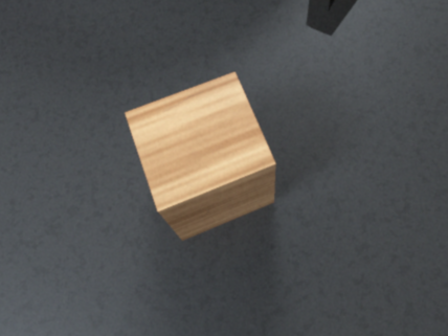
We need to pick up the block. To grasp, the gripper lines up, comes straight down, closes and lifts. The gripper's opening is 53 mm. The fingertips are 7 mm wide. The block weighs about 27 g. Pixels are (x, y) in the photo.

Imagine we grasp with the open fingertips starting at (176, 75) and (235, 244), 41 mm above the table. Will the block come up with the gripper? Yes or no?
Yes
